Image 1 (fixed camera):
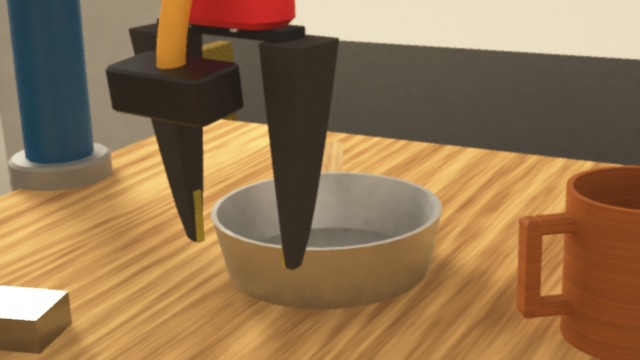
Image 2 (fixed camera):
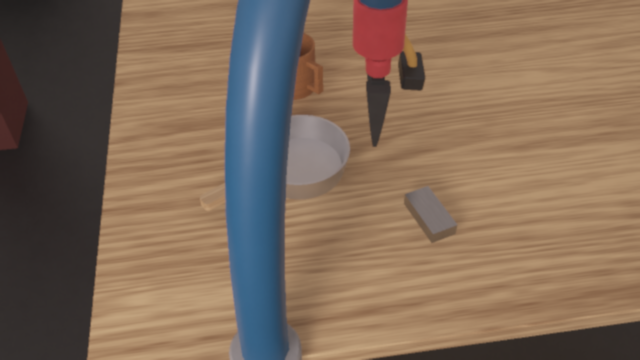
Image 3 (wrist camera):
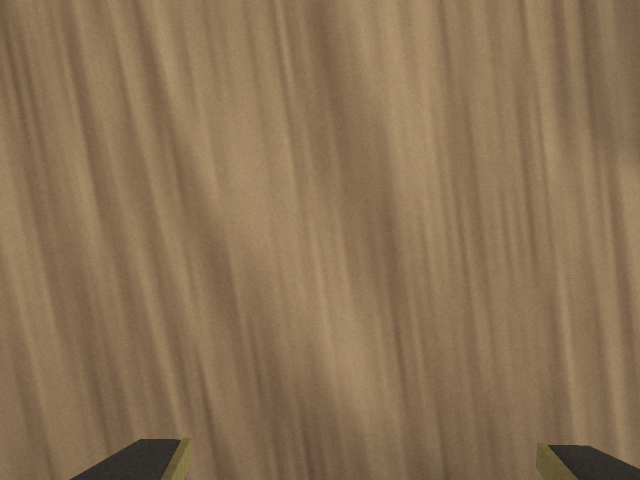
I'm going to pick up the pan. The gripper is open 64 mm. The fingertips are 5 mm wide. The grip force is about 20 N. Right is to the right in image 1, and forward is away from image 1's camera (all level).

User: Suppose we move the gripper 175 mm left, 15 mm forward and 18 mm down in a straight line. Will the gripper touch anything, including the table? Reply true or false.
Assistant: false
